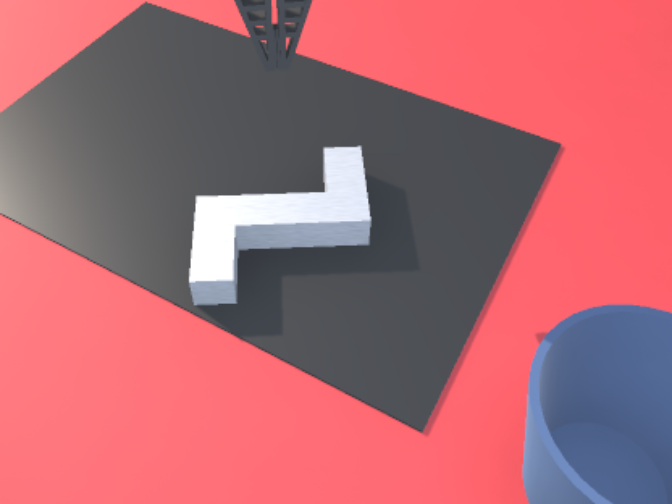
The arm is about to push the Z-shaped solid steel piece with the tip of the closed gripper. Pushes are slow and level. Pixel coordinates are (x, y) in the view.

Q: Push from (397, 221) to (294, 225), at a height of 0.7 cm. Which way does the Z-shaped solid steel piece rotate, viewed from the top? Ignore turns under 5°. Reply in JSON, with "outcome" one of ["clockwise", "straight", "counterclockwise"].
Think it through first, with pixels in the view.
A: In the view, it goes mostly left.
The center of mass is at (282, 220). Projected to the push's height, it's at (283, 224).
The push's line passes through the center of mass.
Pushing left, through the center of mass, slides it with almost no turn.
Answer: {"outcome": "straight"}
